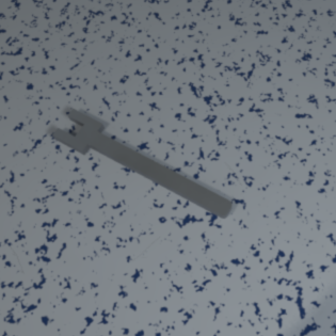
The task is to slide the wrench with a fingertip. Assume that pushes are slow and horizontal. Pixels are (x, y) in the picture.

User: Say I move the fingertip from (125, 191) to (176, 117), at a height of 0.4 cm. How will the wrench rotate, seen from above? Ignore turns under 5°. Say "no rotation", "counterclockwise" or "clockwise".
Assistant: counterclockwise
